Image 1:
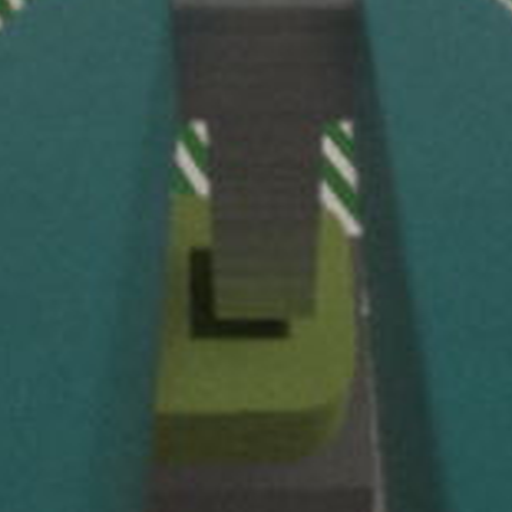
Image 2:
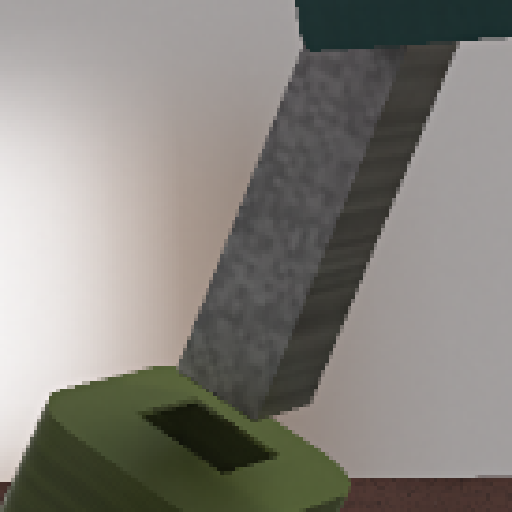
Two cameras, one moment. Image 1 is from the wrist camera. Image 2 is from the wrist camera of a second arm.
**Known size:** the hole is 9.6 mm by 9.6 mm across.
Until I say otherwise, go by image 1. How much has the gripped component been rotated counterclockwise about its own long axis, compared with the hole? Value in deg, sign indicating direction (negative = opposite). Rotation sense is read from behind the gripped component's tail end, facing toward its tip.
-1

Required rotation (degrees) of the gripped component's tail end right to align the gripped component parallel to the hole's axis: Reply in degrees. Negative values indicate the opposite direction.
2

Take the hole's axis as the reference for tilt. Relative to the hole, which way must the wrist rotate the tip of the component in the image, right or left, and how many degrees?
Left, 2 degrees

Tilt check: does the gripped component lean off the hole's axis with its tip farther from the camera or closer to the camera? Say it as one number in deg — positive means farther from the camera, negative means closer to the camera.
-2

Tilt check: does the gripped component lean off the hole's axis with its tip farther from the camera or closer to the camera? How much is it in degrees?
2 deg closer

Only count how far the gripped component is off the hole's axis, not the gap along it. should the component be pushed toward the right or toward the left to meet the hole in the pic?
toward the left

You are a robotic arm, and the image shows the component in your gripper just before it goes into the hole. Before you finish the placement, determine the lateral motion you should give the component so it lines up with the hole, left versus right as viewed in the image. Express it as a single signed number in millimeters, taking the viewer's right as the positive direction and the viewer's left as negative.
-2 mm
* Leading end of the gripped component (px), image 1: [265, 274]
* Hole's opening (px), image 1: [238, 291]
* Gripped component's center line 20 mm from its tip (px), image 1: [265, 173]
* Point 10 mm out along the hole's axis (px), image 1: [240, 249]
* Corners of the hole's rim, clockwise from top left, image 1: [189, 247], [285, 246], [288, 337], [189, 338]
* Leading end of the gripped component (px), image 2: [242, 389]
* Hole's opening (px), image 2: [208, 434]
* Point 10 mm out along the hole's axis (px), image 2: [252, 340]
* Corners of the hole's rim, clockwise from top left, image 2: [140, 414], [195, 399], [276, 454], [222, 471]
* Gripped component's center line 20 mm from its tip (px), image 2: [321, 193]
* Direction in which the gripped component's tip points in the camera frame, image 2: [-0.34, 0.88, 0.33]
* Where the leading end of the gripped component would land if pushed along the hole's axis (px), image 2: [223, 431]
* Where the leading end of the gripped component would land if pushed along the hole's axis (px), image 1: [263, 292]

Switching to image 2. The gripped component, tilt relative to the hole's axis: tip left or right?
Right

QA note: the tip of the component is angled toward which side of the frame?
Right
